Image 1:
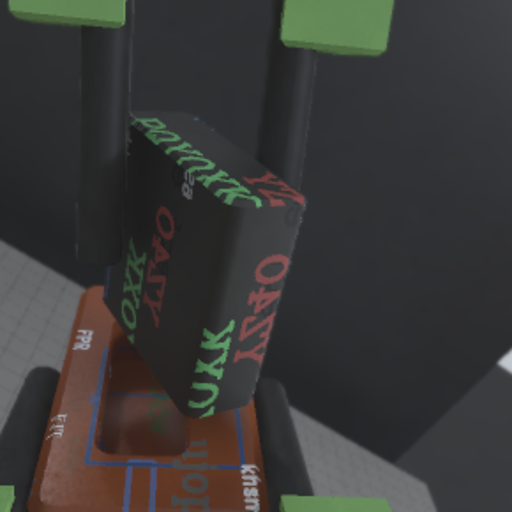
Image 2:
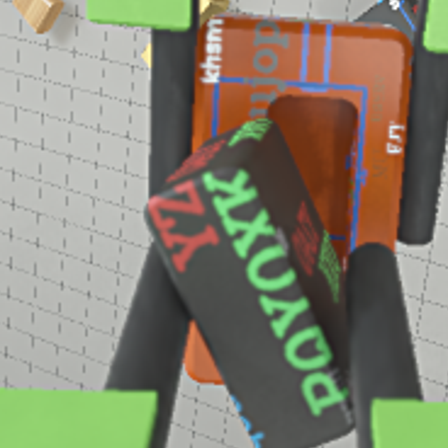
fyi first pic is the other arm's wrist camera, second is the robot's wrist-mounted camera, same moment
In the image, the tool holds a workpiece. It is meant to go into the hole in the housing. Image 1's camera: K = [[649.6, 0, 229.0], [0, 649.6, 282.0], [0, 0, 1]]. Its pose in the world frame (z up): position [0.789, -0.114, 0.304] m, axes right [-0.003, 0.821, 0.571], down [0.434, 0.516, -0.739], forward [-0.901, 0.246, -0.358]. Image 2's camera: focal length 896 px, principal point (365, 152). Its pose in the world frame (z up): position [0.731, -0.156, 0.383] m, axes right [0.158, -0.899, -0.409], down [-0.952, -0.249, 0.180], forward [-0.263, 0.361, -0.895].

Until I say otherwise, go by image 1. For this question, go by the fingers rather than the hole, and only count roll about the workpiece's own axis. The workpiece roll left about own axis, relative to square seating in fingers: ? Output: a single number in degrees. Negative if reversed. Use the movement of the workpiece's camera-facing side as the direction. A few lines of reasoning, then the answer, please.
Across its leading end, its midline runs from (140, 353) to (200, 342)
Square in the fingers, that would run from (137, 343) to (204, 351)
So it's rolled about 27° right
Answer: -27
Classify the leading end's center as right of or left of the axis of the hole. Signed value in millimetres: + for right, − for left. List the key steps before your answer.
Leading end at (171, 347), hole at (147, 377)
Gap along the axis ≈ 6.3 mm
Pushed straight in, it lands at (169, 370)
Its miss has a component of 21.9 px right
Scale that way ≈ 4.54 px/mm
Offset = 21.9 / 4.54 = 4.8 mm
Answer: 4.8
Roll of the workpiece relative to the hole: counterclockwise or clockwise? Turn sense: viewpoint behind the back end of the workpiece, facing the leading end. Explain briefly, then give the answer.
Across its leading end, its midline runs from (140, 353) to (200, 342)
Matched to the hole, that would run from (137, 343) to (204, 351)
So it's rolled about 27° counterclockwise
Answer: counterclockwise
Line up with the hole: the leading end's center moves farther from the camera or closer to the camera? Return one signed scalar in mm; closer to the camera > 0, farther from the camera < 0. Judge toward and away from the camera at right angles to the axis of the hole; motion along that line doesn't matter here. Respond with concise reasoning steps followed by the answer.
Image 1: leading end at (171, 347), hole at (147, 377)
Image 2: leading end at (281, 231), hole at (306, 211)
Let g be the gap along the axis, d the offset away from image 1's camera, and s the offset to the right in image 1
s ≈ 4.8 mm
In image 1 it looks 6.6 mm out along the axis: 0.78 g + 0.62 d - 0.01 s = 6.6
In image 2 it looks 3.8 mm out along the axis: 0.28 g + 0.95 d - 0.13 s = 3.8
Solving: g = 6.3 mm, d = 2.8 mm
Answer: 2.8
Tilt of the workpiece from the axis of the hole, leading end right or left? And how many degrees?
5° left
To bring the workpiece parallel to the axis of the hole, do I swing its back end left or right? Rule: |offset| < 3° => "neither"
left
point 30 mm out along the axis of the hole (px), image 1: (154, 256)
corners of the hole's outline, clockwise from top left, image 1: (113, 316), (188, 320), (190, 457), (91, 454)
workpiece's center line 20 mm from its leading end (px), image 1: (185, 268)
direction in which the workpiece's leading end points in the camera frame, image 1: [-0.19, 0.85, 0.49]
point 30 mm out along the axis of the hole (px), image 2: (309, 259)
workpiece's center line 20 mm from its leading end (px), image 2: (270, 264)
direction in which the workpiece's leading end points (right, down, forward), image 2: [0.00, -0.20, 0.98]
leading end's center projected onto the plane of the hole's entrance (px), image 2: (282, 222)
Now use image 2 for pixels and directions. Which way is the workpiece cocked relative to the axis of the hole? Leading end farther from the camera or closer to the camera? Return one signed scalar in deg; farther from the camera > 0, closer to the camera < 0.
1
